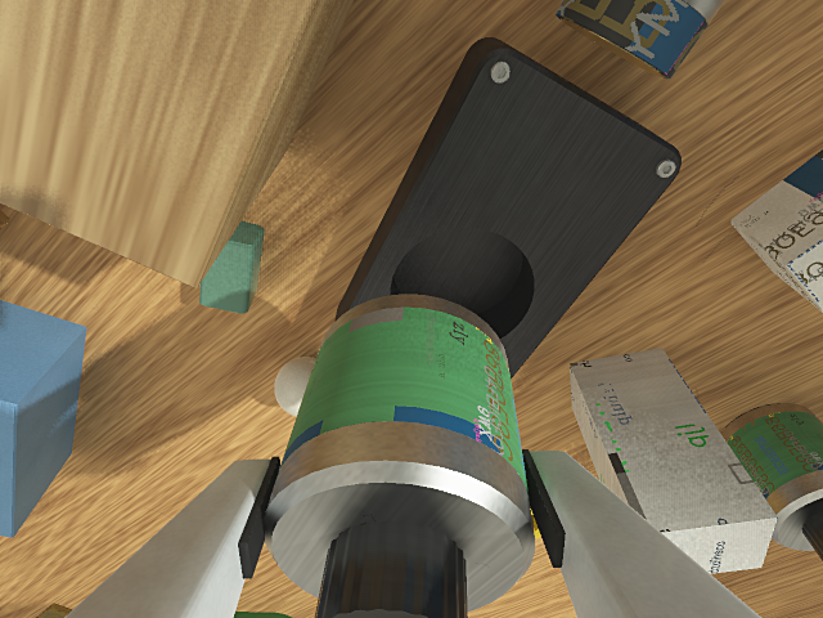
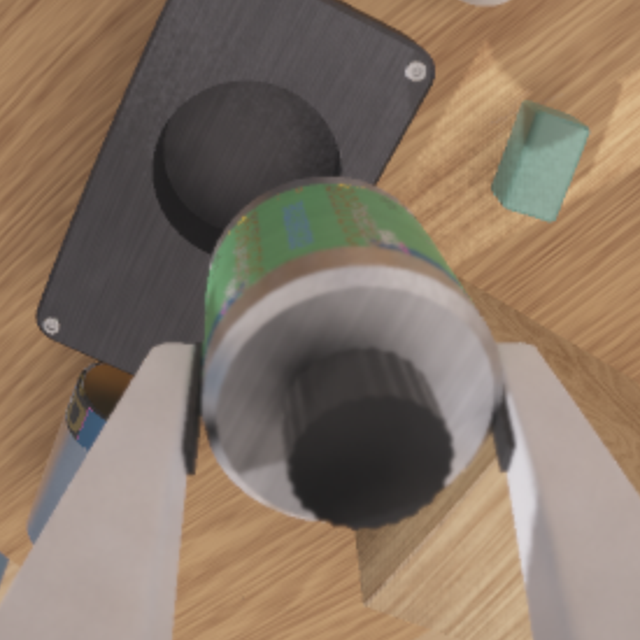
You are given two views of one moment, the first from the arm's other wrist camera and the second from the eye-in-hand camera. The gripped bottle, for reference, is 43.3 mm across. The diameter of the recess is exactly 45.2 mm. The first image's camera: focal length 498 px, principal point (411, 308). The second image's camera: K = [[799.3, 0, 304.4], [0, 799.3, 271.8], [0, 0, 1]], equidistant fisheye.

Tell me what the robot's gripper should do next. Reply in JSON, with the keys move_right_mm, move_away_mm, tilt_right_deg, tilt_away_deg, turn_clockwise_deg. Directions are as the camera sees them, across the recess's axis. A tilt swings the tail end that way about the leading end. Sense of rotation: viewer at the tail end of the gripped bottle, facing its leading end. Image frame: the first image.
{"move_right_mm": 15.1, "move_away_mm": 9.9, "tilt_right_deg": 4, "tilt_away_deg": 0, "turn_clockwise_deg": 0}
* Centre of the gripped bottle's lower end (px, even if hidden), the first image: (412, 367)
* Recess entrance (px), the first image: (462, 294)
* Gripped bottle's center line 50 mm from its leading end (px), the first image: (393, 592)
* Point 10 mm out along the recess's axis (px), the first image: (465, 312)
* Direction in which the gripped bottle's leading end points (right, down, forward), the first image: [0.06, -0.57, 0.82]
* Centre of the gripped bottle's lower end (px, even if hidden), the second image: (322, 283)
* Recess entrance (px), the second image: (246, 174)
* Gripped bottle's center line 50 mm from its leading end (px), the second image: (363, 434)
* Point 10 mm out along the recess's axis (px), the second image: (244, 187)
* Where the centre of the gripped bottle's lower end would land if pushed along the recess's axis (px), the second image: (314, 205)
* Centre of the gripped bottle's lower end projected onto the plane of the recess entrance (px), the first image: (410, 272)

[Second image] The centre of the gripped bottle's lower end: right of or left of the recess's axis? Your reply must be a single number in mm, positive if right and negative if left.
16.3

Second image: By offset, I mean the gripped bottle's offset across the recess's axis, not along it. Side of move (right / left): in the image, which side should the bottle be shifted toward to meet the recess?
Left
